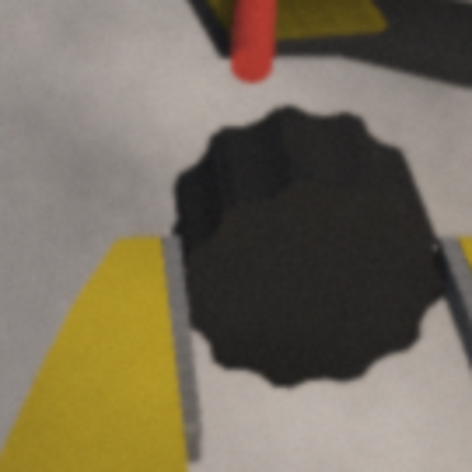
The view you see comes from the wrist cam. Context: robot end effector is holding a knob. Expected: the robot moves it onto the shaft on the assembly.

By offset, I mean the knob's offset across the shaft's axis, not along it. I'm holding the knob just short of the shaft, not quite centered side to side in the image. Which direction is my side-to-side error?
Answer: Rightward.

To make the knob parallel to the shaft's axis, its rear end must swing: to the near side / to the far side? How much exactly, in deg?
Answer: Far side, 5°

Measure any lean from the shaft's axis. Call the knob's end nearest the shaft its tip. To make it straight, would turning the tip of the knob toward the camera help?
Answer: Yes

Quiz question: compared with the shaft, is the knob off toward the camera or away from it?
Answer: Away from it

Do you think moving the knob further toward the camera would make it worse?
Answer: No

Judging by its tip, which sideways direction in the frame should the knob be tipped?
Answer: Right

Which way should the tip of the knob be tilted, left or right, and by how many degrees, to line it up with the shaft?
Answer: Right, 9 degrees

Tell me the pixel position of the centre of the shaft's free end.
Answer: x=251, y=66

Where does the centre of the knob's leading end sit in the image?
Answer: x=291, y=208

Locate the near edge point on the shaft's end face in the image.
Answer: x=252, y=48

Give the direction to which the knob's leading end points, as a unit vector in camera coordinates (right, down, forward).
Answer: [0.00, -0.50, 0.87]

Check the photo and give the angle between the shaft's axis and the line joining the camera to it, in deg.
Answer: 35°

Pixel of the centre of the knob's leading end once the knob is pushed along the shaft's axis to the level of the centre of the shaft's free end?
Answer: x=294, y=75
